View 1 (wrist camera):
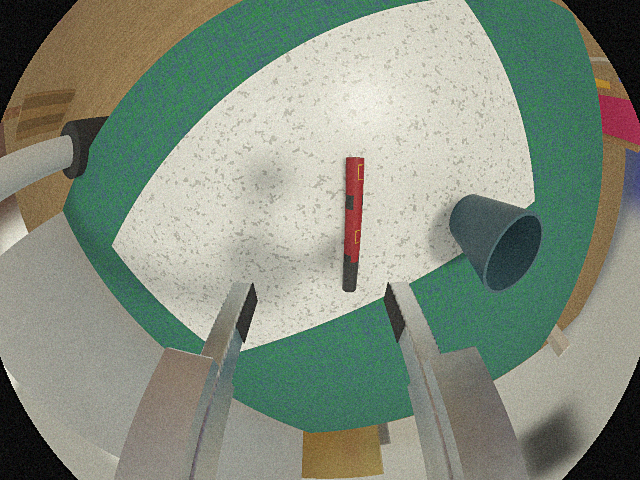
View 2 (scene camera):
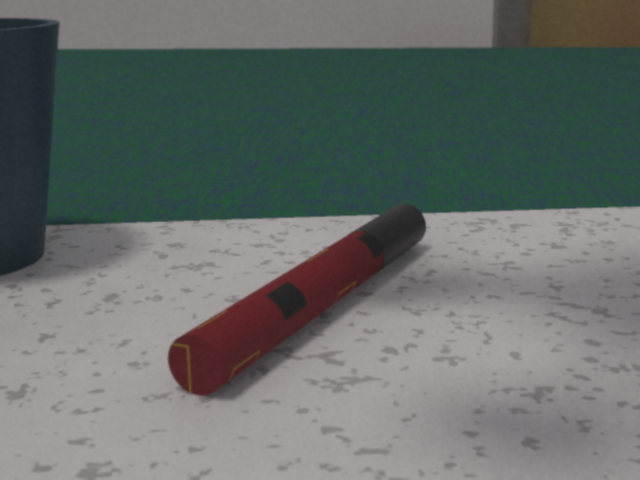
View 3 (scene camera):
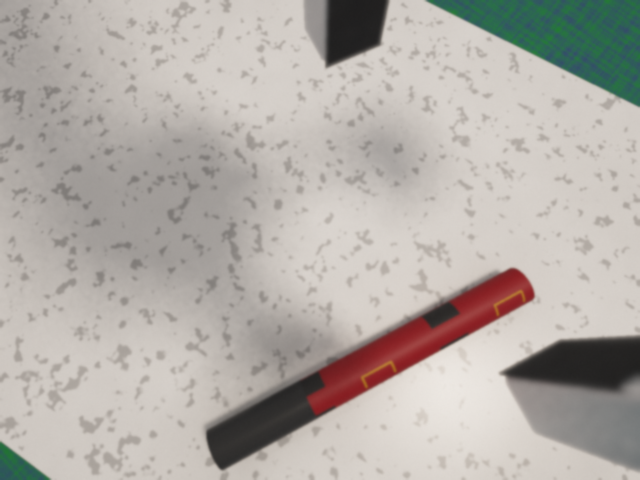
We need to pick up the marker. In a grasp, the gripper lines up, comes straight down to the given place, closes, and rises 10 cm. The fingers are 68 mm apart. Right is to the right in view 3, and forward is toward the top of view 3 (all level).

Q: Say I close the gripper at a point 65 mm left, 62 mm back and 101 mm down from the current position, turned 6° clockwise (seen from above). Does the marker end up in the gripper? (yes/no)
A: yes
